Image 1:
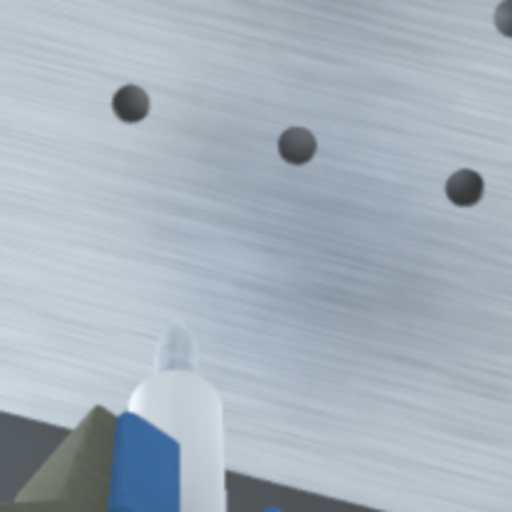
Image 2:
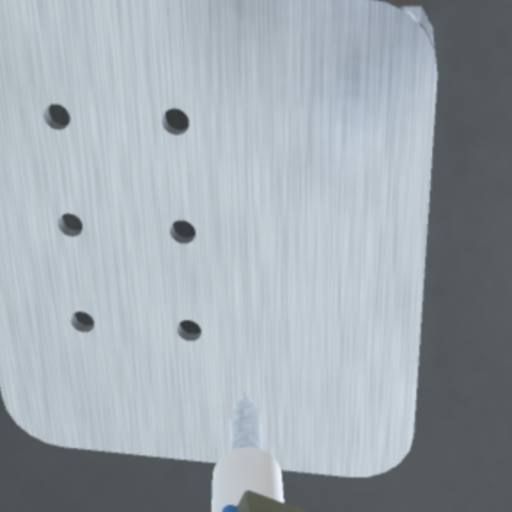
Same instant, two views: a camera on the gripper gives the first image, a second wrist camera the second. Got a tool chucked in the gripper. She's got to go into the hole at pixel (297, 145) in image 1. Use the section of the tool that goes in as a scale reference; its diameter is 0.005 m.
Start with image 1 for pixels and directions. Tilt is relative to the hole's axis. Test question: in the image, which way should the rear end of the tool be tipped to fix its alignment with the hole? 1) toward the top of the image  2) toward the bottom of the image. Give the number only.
1

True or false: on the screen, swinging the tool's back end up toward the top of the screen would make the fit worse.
False

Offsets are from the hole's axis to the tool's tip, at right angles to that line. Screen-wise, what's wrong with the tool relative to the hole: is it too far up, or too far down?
It's too far down on the screen.

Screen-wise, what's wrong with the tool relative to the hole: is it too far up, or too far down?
It's too far down on the screen.

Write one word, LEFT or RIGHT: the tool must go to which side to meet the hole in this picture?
RIGHT

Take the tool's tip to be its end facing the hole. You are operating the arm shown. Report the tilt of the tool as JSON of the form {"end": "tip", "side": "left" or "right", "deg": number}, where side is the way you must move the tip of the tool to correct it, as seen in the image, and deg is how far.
{"end": "tip", "side": "right", "deg": 5}

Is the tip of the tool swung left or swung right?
It's swung left.

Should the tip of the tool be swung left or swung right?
It should be swung right.
